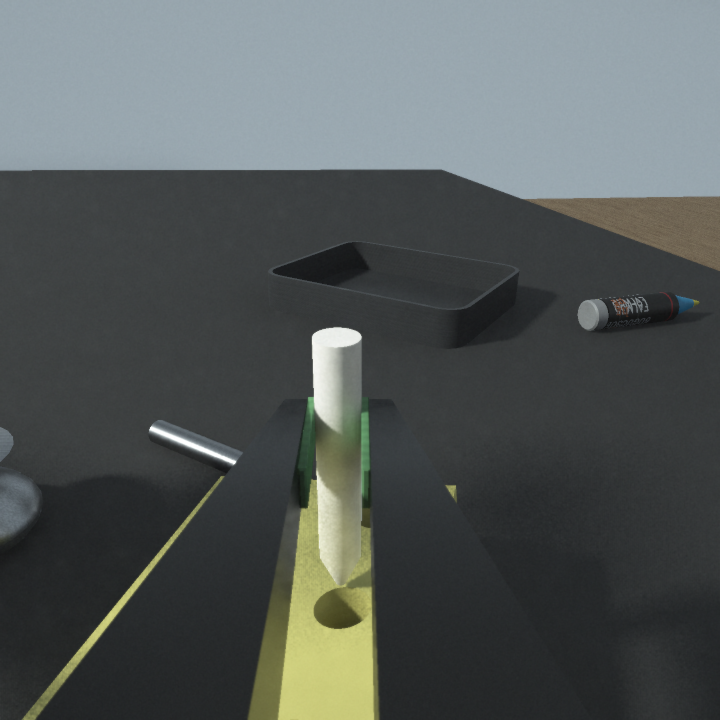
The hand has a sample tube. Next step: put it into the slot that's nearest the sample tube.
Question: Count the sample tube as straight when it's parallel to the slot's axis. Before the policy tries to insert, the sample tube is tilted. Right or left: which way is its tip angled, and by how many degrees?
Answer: Left, 6 degrees
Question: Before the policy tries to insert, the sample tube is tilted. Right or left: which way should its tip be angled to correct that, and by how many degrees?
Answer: Right, 6 degrees
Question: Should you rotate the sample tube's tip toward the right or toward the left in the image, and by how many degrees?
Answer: Toward the right, 6°
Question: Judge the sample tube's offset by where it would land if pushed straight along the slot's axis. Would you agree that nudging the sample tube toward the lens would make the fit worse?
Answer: No
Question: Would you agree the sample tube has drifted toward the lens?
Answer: No
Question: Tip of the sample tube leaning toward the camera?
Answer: No
